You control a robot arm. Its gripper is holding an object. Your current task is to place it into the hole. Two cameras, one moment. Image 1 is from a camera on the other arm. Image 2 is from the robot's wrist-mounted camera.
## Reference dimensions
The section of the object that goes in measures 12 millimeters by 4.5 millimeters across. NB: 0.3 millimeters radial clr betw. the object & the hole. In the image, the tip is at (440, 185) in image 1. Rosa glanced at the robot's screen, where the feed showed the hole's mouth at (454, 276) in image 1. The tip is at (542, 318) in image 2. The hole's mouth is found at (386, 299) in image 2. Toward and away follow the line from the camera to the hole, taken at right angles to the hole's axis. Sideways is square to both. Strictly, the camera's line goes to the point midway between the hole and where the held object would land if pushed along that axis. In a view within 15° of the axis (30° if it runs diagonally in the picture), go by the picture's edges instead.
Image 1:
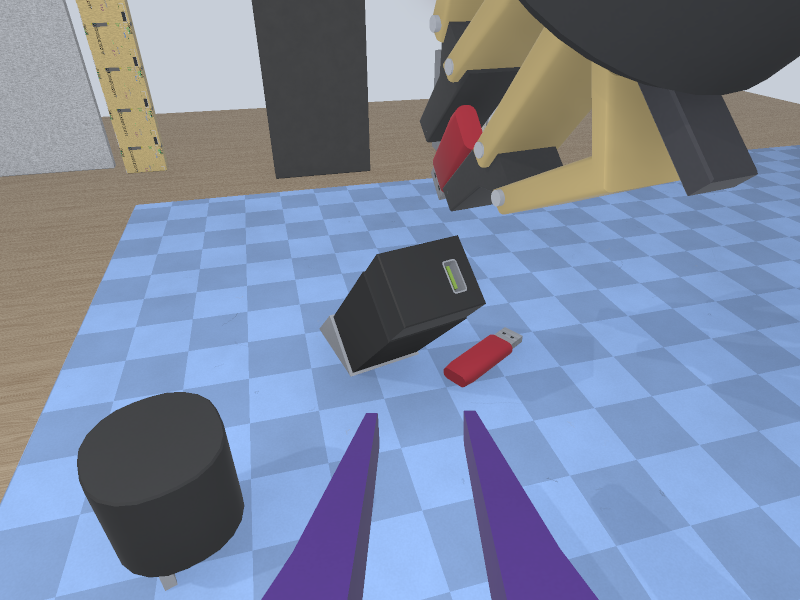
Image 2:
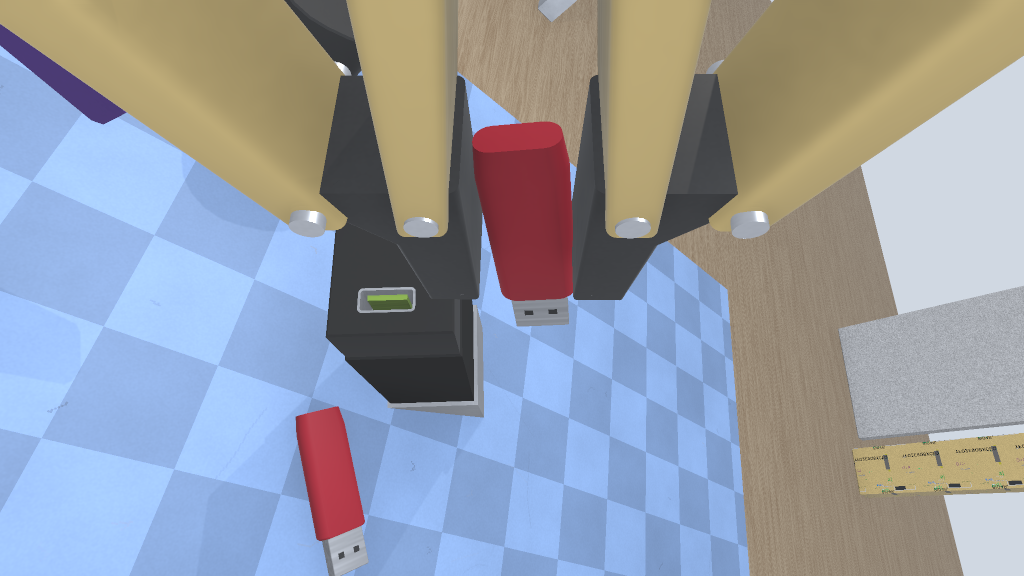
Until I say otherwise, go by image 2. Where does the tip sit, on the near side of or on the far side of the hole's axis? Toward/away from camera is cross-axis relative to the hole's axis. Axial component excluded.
near side
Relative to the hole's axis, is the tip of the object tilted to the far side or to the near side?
near side
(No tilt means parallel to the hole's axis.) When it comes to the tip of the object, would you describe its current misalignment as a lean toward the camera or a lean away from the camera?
Toward
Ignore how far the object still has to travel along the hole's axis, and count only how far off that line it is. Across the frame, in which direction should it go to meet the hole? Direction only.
left
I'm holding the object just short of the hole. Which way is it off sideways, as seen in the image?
Right.
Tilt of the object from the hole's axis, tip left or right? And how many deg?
4 degrees right
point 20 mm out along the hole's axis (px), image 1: (477, 256)
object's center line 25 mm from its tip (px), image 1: (452, 161)
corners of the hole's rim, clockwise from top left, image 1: (443, 262), (454, 260), (466, 289), (455, 292)
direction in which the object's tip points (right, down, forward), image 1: [-0.10, 0.11, 0.99]
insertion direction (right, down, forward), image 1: [-0.31, 0.31, 0.90]
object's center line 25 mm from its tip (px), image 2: (532, 246)
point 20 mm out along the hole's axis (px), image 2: (367, 265)
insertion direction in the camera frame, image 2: [-0.01, 0.37, 0.93]
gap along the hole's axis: 4.0 mm
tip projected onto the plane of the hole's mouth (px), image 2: (541, 323)
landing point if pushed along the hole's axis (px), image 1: (436, 190)
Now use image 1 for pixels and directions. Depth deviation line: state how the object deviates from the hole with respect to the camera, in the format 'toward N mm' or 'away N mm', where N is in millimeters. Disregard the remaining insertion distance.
away 24.9 mm
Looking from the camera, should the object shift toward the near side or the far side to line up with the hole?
Near side
